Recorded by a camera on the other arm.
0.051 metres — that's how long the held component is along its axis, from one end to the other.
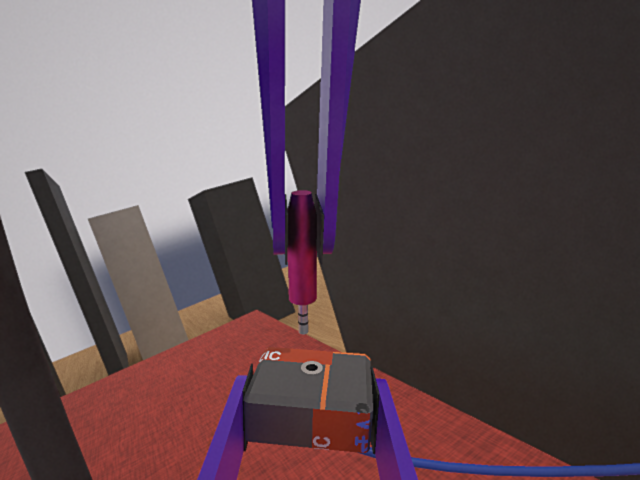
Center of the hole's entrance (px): (311, 367)
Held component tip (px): (303, 332)
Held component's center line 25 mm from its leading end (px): (302, 269)
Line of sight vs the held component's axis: 55°
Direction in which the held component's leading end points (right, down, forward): [0.00, 0.93, 0.36]
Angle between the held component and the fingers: 2°
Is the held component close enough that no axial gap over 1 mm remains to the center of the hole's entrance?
No
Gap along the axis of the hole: 8 mm
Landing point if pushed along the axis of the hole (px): (303, 353)
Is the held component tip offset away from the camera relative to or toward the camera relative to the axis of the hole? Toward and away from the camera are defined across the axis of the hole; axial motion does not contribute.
Away
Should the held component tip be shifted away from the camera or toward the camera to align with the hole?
Toward
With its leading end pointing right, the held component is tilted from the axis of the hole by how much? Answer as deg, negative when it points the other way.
1
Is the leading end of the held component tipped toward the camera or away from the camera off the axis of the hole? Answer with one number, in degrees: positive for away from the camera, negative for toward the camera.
5
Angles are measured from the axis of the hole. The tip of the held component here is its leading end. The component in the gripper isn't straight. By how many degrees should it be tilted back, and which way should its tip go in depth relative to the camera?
5°, tip toward the camera
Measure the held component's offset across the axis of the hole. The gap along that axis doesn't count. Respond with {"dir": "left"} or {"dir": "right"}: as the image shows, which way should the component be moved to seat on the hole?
{"dir": "right"}
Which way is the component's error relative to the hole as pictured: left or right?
Left
